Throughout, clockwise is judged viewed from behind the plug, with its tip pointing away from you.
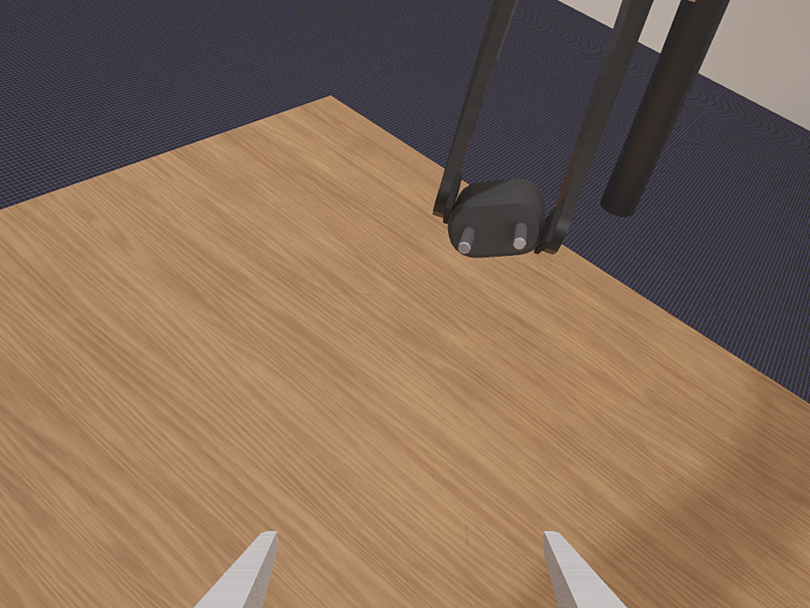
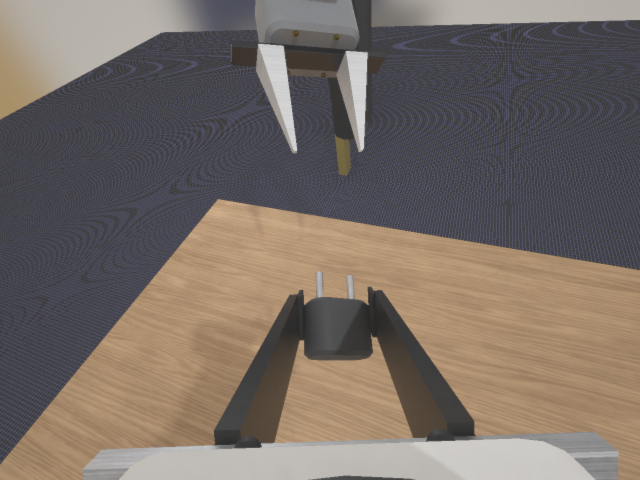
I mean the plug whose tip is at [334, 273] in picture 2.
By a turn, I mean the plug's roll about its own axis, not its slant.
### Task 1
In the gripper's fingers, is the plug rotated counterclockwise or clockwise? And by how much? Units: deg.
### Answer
Clockwise, 24°
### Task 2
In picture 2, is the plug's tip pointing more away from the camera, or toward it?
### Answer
Away
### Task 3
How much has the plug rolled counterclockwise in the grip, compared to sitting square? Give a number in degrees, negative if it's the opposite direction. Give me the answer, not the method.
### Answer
-24
